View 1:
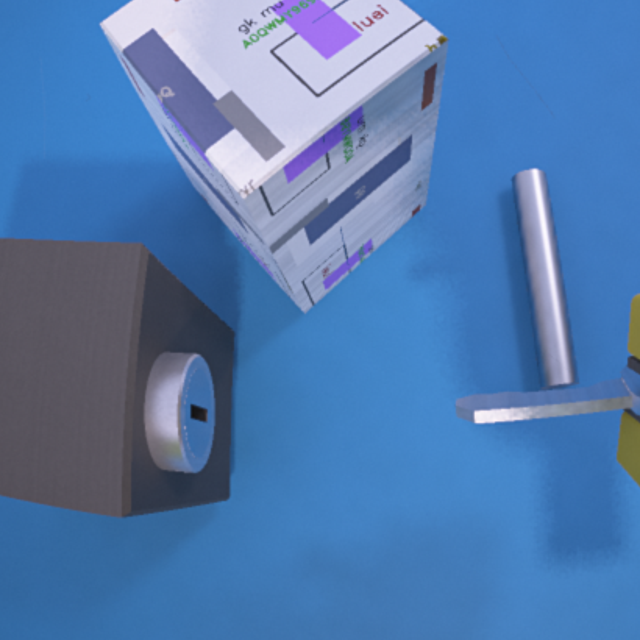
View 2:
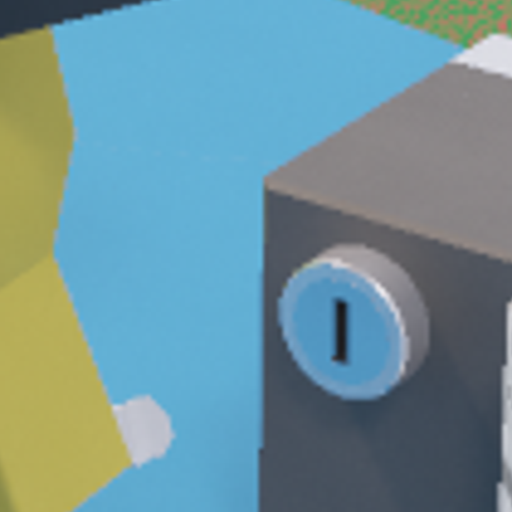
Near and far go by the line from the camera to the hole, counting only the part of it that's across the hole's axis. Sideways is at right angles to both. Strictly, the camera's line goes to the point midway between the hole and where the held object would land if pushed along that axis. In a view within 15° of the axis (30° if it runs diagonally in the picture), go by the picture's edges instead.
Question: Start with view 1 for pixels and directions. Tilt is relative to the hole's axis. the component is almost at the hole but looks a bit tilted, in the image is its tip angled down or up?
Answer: its tip is angled down.
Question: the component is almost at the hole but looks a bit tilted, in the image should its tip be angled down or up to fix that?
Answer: its tip should be angled up.
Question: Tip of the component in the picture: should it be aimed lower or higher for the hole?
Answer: higher
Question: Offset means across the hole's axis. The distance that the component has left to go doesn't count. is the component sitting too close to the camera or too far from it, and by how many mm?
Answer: too close to the camera, 4.7 mm
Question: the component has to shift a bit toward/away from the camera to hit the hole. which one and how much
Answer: away, 4.7 mm
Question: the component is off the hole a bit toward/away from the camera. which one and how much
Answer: toward, 4.7 mm
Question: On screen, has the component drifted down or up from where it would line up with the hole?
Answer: Up
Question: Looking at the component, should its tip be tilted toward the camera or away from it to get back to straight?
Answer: toward
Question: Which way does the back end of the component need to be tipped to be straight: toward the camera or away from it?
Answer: The back end needs to be tipped away from the camera.
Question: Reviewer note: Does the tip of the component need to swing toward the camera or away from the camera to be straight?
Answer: The tip needs to swing 11.5° toward the camera.
